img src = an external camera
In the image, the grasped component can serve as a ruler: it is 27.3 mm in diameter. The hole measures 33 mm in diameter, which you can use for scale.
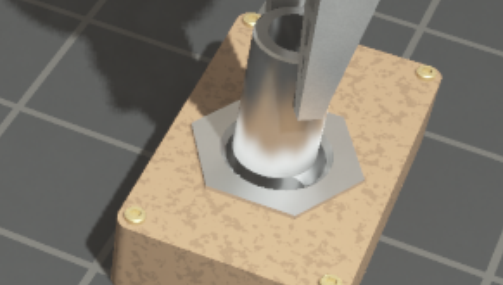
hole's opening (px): (276, 150)
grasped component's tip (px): (274, 148)
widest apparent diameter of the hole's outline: 102 px
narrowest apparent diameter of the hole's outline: 68 px
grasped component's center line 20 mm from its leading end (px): (284, 101)
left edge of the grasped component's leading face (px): (233, 140)
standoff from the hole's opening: 1.9 mm
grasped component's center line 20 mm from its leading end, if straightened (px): (284, 101)
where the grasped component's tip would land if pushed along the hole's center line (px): (273, 152)

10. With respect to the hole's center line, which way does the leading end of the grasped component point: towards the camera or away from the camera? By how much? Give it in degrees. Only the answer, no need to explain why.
0 degrees

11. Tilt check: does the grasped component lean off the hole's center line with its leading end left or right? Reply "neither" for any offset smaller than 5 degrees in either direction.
neither

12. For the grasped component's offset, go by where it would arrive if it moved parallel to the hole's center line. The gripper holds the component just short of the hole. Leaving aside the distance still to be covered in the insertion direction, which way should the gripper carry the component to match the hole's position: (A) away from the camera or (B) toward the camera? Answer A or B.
A

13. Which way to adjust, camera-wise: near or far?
Far.
